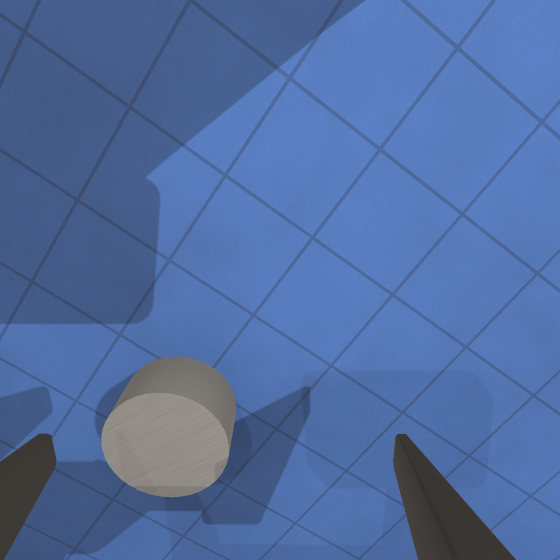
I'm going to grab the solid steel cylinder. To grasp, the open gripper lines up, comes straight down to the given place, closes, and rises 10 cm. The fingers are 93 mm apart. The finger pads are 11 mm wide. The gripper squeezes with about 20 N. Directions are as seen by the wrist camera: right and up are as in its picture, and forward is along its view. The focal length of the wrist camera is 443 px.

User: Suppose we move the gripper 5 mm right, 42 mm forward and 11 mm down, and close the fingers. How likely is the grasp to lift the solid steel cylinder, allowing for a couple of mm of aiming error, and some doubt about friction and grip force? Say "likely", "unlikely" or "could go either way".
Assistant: unlikely

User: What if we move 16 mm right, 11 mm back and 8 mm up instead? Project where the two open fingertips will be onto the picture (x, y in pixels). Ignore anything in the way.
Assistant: [94, 431] and [468, 432]

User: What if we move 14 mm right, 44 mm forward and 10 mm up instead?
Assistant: [151, 377] and [400, 377]

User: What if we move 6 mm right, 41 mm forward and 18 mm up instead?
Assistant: [127, 355] and [381, 354]

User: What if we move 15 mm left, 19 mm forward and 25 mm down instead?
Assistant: [36, 503] and [330, 504]

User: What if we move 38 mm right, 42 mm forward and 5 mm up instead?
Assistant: [215, 390] and [469, 391]
